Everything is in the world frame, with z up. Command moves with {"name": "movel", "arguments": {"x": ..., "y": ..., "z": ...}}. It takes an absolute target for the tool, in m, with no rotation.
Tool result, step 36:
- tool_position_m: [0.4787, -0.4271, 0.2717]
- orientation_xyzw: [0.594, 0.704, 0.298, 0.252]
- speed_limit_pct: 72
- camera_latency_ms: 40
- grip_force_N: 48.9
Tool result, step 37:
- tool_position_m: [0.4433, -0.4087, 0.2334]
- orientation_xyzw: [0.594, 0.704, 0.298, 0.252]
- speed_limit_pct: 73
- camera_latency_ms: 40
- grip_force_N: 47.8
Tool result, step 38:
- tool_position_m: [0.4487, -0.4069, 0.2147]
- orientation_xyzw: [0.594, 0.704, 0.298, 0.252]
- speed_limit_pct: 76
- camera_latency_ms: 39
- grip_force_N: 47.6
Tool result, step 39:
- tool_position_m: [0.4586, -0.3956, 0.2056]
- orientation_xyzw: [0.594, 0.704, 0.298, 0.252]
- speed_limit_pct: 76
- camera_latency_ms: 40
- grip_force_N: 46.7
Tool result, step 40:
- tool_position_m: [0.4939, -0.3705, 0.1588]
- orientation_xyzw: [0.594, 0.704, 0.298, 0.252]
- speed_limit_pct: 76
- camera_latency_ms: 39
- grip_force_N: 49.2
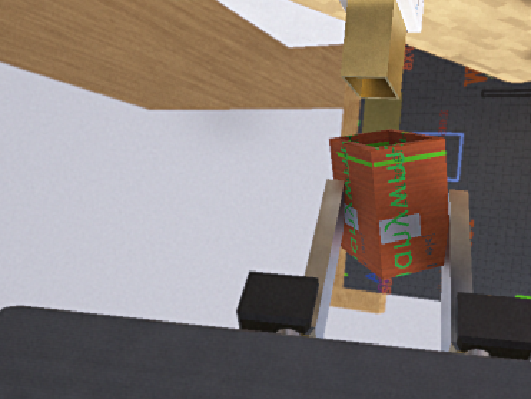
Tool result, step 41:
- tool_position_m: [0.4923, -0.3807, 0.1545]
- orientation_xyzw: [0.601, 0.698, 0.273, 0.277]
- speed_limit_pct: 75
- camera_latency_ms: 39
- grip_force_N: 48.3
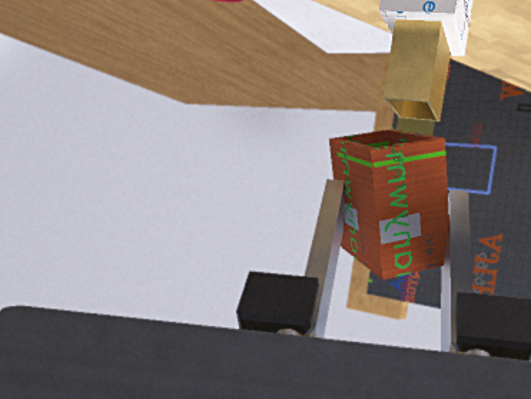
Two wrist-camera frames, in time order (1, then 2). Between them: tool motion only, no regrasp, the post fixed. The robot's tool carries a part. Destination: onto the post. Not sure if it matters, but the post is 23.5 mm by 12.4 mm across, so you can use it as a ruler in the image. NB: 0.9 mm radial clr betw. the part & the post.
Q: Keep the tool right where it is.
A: {"name": "movel", "arguments": {"x": 0.4923, "y": -0.3807, "z": 0.1545}}

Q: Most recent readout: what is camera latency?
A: 39 ms
